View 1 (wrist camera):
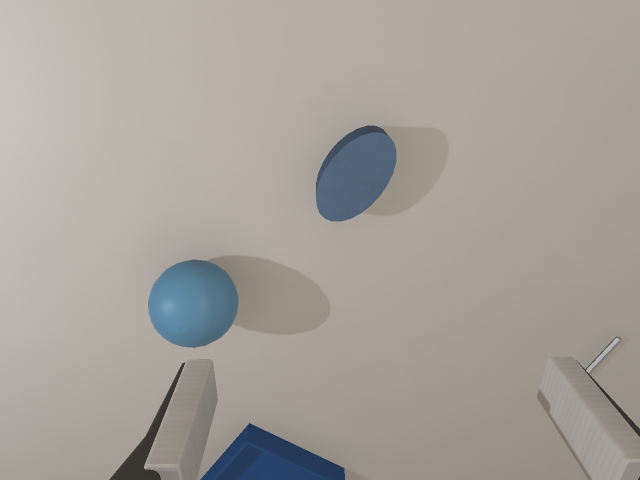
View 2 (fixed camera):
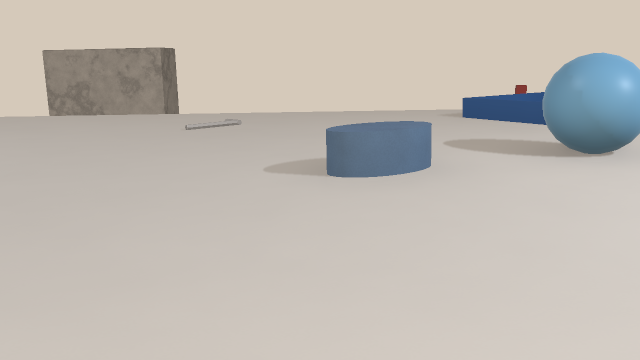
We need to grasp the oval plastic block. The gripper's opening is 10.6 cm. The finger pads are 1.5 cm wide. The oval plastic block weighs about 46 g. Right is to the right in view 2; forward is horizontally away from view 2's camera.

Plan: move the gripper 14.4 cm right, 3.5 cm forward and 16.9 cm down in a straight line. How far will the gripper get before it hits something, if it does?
All the way
